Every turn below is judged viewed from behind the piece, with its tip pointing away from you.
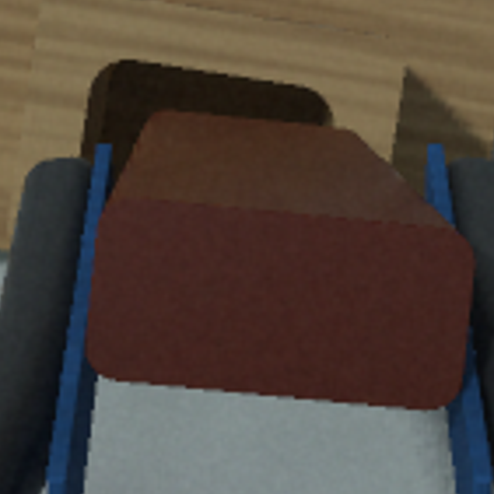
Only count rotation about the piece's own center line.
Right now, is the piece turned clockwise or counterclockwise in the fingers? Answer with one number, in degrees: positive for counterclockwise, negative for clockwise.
-6
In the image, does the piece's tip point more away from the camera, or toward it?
away
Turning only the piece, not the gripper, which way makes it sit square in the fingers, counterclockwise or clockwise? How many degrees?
6° counterclockwise
